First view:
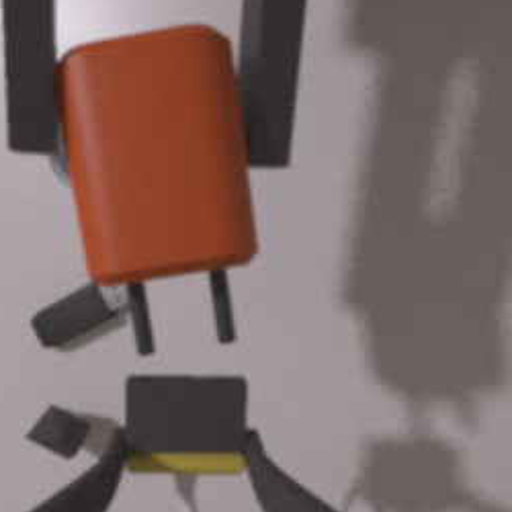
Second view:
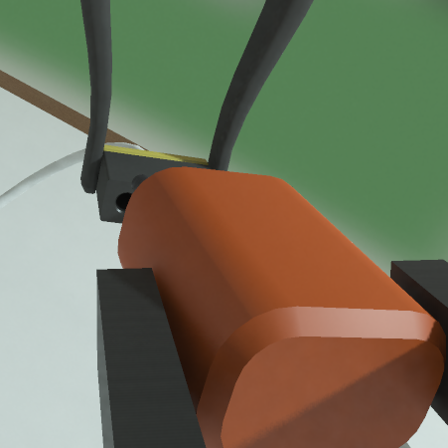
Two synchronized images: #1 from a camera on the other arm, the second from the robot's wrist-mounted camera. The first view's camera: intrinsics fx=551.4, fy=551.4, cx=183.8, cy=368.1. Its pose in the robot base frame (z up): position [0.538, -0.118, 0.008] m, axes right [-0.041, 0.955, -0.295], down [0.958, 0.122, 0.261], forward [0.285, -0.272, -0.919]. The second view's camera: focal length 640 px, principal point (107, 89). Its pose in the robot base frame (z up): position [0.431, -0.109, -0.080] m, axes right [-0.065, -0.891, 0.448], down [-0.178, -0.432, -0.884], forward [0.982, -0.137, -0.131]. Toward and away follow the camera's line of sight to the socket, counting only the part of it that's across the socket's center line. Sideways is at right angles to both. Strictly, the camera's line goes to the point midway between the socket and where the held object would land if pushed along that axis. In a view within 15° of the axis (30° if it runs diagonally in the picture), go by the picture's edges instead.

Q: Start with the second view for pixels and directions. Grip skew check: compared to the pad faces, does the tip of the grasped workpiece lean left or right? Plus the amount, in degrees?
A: 10 degrees left

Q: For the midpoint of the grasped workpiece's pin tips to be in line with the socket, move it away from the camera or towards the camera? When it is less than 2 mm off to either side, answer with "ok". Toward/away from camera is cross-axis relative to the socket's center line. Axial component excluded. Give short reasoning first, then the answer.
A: The second view: tip at (178, 185), socket at (163, 208)
The first view: tip at (187, 348), socket at (186, 379)
Let g be the gap along the axis, d the offset away from the second view's camera, and s the offset to the right in the second view
s ≈ 5.2 mm
In the second view it looks -3.6 mm out along the axis: 0.49 g + 0.87 d - 0.03 s = -3.6
In the first view it looks 7.1 mm out along the axis: 0.98 g + 0.16 d - 0.09 s = 7.1
Solving: g = 9.2 mm, d = -9.1 mm
So: away

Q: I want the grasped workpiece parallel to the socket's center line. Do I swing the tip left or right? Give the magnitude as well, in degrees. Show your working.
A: Tip at (178, 185)
50 mm back along its center line: (285, 331)
If it were straight, that would be at (238, 328)
The difference has a component of 43.7 px right
At about 6.41 px/mm, that's 43.7 / 6.41 = 6.8 mm
Its tail end leans asin(6.8 / 50) = 8° that way, so its tip points left
So: 8 degrees right

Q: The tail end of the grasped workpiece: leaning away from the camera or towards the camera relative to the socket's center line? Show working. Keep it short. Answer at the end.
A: If it were straight, the grasped workpiece would be seen about 28° from end-on
It's seen about 34° from end-on
Its tail end leans 34 - 28 = 6° away from the camera, so its tip points towards the camera
So: away

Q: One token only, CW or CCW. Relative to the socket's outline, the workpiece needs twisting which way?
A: CCW

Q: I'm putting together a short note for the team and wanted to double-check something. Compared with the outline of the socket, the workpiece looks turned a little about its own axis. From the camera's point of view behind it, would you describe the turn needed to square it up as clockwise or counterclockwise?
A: Counterclockwise

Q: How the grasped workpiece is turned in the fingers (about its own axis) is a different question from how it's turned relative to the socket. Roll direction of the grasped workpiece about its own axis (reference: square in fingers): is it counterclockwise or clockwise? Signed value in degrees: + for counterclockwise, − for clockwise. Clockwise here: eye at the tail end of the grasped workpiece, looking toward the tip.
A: -12
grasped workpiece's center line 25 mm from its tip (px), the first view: (170, 240)
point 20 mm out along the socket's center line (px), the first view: (186, 300)
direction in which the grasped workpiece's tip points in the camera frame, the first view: [0.15, 0.97, 0.16]
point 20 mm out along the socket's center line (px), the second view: (178, 251)
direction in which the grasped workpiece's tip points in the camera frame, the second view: [-0.23, -0.32, 0.92]
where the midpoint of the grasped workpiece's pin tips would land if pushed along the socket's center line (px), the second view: (171, 169)
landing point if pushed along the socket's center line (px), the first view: (186, 387)
